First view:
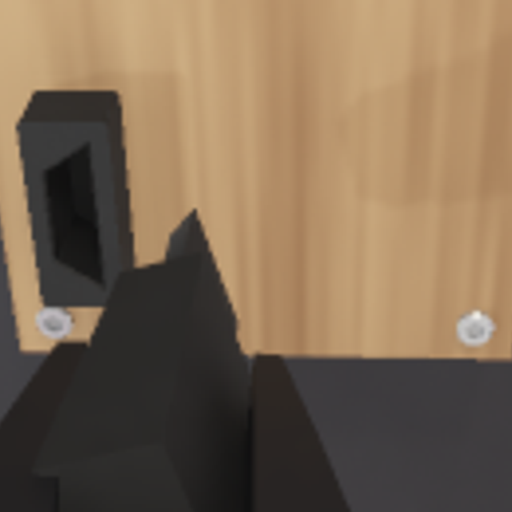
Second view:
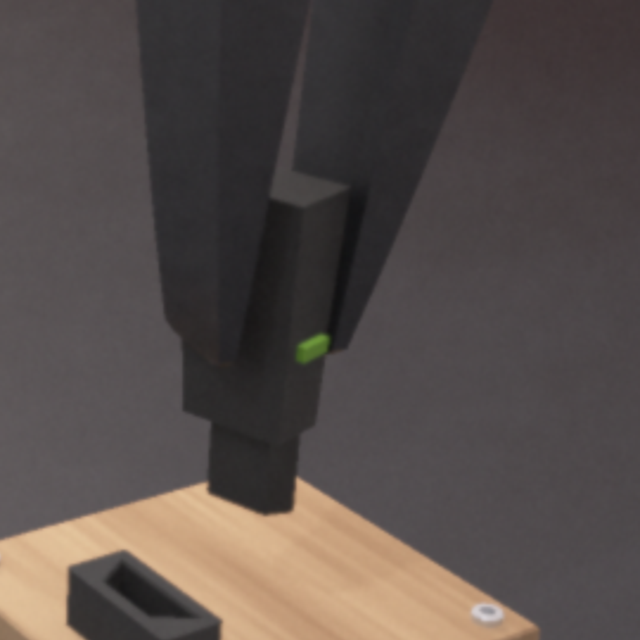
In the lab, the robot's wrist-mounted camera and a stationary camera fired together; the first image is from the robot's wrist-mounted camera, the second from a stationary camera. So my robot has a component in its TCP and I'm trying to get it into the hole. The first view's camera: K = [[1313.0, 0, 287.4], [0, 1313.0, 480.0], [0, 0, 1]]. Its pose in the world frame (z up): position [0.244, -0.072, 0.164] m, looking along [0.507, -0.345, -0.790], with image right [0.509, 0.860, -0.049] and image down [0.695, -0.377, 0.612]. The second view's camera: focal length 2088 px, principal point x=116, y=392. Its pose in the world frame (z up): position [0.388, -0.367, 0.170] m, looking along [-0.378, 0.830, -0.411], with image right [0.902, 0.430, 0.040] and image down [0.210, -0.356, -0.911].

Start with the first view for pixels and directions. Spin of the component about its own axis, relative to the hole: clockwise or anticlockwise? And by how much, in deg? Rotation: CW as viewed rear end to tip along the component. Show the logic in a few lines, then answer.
Across its tip, its midline runs from x=187, y=272 to x=216, y=265
Matched to the hole, that would run from x=186, y=268 to x=217, y=269
So it's rolled about 16° anticlockwise
So: 16° anticlockwise
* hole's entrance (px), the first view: x=72, y=219
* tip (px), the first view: x=202, y=268
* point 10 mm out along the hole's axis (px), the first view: x=56, y=260
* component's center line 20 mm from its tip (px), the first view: x=180, y=367
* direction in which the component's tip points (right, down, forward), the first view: [0.05, -0.61, 0.79]
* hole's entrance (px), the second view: x=143, y=593
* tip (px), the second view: x=243, y=501
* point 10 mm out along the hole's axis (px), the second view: x=146, y=529
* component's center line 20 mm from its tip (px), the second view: x=251, y=370
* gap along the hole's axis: 10.4 mm
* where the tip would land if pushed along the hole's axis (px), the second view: x=238, y=566
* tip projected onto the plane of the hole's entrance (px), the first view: x=211, y=225

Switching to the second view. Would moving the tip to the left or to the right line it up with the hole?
left

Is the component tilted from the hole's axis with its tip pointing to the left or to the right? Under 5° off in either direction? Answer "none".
none
